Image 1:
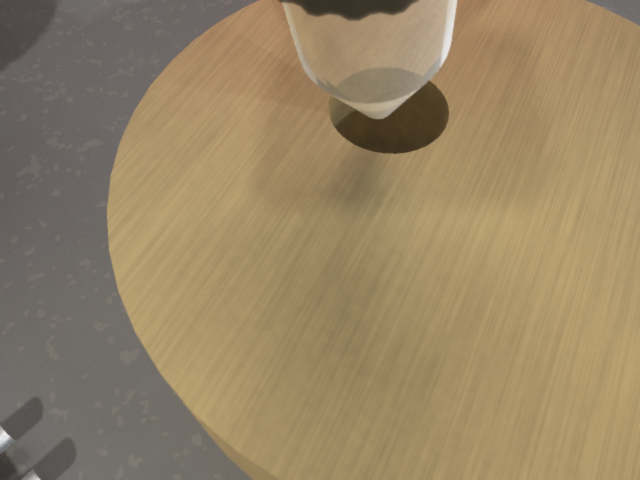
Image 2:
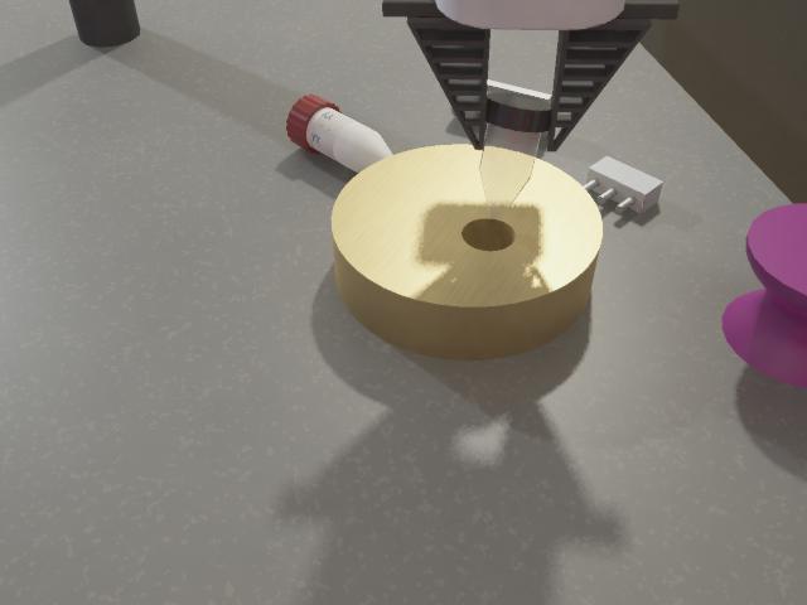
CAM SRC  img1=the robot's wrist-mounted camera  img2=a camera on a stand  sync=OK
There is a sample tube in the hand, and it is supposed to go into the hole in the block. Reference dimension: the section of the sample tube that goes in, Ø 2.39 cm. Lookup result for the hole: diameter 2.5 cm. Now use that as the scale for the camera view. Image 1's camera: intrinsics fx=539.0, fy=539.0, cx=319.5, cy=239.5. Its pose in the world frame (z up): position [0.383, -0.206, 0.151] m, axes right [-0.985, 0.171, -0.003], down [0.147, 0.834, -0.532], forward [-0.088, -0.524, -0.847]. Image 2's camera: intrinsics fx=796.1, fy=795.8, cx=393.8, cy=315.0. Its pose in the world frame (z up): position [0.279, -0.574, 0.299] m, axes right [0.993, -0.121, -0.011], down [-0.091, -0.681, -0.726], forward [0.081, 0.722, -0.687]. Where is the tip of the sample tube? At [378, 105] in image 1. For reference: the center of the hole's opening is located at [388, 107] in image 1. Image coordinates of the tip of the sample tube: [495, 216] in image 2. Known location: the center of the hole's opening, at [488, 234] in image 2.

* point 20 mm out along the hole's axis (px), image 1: [400, 24]
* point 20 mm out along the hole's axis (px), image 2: [491, 198]
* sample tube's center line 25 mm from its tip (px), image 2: [506, 164]
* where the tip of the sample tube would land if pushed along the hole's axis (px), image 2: [494, 227]
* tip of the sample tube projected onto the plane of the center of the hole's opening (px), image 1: [375, 128]
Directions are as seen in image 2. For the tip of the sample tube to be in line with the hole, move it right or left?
left
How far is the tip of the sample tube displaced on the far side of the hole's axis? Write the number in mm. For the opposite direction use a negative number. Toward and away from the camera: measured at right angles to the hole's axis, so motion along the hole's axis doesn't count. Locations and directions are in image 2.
6
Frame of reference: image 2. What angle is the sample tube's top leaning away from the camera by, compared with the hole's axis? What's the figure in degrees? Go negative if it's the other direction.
17
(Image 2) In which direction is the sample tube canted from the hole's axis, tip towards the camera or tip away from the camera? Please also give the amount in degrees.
17° towards
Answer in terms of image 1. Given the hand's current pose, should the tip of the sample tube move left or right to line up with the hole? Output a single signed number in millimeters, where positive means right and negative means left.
2
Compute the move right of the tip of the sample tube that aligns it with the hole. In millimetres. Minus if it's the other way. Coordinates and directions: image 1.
2
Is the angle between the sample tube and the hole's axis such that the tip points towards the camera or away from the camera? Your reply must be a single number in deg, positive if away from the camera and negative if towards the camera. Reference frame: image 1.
17
